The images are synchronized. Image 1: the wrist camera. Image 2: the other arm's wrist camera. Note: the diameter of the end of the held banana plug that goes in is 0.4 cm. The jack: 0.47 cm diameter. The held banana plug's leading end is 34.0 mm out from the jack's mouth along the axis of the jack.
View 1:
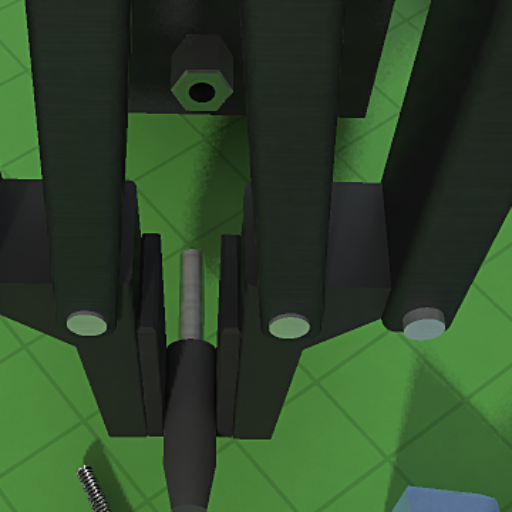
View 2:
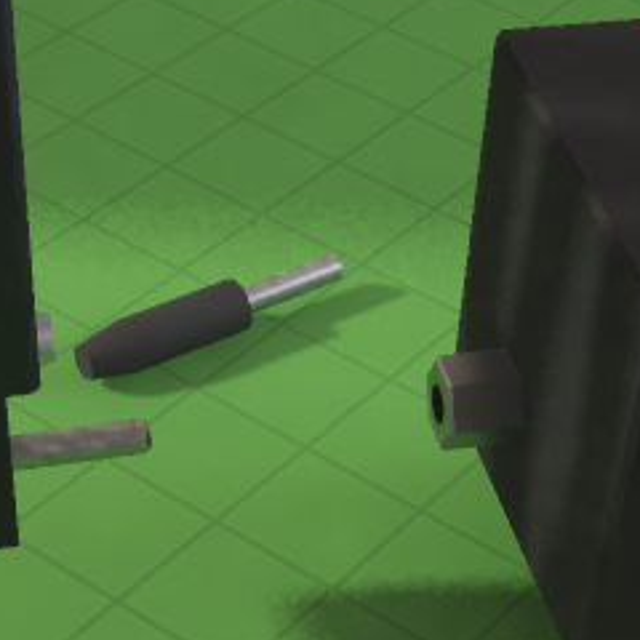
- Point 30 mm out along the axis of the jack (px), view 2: (186, 434)
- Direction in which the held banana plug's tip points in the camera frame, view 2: [0.97, -0.17, 0.19]
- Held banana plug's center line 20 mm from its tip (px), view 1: (191, 362)
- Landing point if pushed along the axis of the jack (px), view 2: (435, 400)
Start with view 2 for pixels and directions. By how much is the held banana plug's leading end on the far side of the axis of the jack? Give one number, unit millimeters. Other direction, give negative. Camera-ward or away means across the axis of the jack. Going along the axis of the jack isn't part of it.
1
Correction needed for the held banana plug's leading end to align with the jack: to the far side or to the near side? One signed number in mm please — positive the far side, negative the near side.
-1
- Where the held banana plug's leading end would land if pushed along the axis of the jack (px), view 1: (195, 94)
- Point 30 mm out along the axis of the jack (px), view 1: (199, 231)
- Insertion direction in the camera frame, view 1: [0.02, -0.91, 0.42]
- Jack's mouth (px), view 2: (438, 404)
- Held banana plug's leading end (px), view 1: (192, 253)
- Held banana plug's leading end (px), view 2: (149, 435)
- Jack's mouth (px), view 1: (201, 92)
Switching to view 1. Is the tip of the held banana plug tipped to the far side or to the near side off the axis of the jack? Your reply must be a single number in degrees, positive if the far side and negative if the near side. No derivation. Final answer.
-1
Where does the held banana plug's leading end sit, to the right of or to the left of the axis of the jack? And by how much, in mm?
Left, 1 mm
